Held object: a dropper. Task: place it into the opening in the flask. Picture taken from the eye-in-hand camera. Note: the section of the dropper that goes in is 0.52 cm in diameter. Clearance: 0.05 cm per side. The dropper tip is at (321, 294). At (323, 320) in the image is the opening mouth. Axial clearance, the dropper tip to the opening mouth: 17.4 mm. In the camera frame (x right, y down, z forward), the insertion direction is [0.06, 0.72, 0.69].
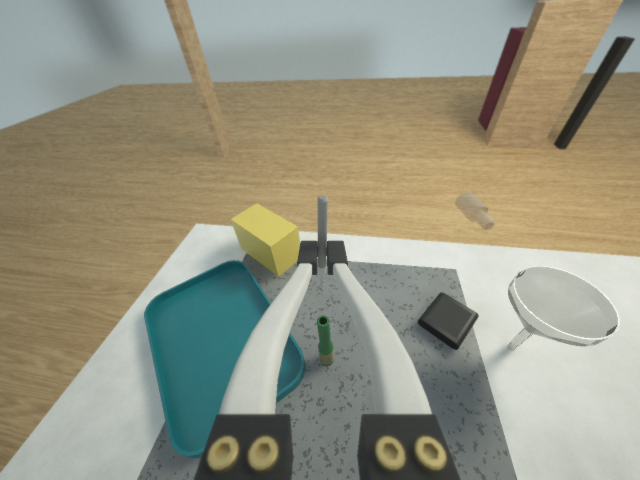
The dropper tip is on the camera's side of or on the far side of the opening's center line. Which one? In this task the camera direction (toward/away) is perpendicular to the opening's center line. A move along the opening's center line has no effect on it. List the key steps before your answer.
Leading end at (321, 294), opening at (323, 320)
Gap along the axis ≈ 17.4 mm
Pushed straight in, it lands at (322, 307)
Its miss has a component of 13.4 px away from the camera
Scale that way ≈ 1.16 px/mm
Offset = 13.4 / 1.16 = 11.6 mm
Answer: far side

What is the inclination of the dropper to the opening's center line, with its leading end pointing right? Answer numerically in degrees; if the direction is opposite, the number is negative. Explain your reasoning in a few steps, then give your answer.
Leading end at (321, 294)
50 mm back along its center line: (322, 250)
If it were straight, that would be at (317, 248)
The difference has a component of 4.5 px right
At about 1.64 px/mm, that's 4.5 / 1.64 = 2.7 mm
Its top leans asin(2.7 / 50) = 3° that way, so its leading end points left
Answer: -3

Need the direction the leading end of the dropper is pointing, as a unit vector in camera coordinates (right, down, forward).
[0.00, 0.69, 0.72]

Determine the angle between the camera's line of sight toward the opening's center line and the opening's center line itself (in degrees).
29

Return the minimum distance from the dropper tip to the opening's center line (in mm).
11.6
